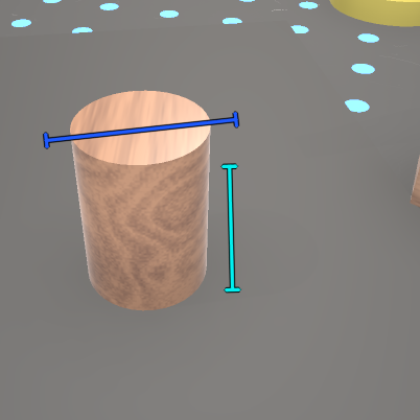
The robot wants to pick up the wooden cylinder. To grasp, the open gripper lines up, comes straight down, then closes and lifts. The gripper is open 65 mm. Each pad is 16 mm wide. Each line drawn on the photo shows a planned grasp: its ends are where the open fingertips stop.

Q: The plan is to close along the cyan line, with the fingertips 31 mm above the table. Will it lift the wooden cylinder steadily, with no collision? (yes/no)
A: no
